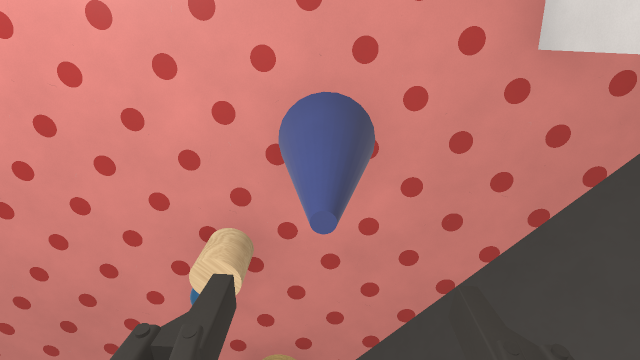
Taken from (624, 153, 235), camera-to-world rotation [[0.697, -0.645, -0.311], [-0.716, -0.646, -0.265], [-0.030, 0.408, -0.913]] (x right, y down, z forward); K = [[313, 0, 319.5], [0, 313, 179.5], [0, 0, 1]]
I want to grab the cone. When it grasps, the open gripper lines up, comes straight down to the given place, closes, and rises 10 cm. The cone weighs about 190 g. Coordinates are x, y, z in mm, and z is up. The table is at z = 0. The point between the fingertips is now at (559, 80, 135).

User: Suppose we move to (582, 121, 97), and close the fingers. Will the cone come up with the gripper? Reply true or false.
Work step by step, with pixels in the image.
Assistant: Open fingertips: (218, 157) and (409, 166)
Their height above the table: 97 mm
Way in: clear.
The fingers overlap it by 5 mm from their tips.
They only catch its edge, so the first finger pushes it aside.
Answer: false

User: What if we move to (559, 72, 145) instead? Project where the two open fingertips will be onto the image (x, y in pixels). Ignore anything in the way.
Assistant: (243, 318) and (471, 330)

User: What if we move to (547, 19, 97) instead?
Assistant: (320, 311) and (473, 319)

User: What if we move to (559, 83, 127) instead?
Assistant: (234, 273) and (440, 283)

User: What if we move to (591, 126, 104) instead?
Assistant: (216, 143) and (422, 152)

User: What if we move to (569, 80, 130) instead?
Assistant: (253, 269) and (467, 280)

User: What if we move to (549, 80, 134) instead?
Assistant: (222, 300) and (431, 311)

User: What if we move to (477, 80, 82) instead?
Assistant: (180, 299) and (318, 305)

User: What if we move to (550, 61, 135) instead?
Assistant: (256, 326) and (461, 336)
